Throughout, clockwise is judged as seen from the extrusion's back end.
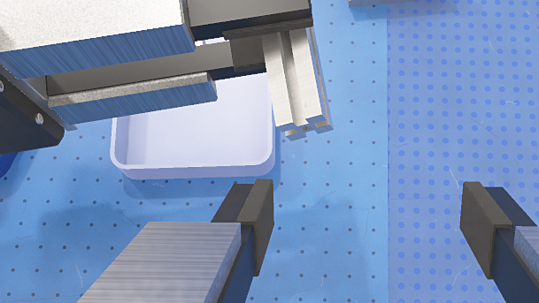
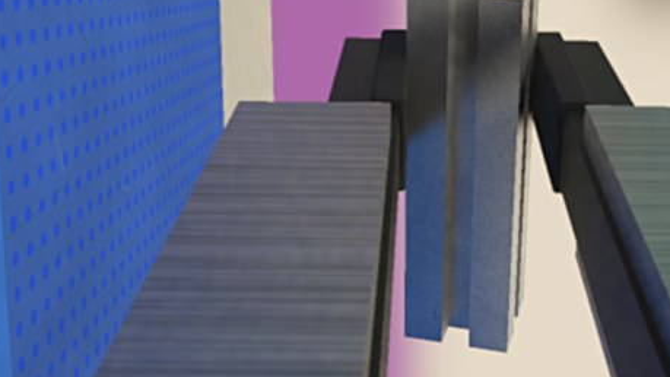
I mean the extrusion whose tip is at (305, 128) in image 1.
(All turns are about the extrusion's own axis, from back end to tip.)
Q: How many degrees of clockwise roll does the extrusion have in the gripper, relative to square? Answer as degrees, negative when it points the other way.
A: 14
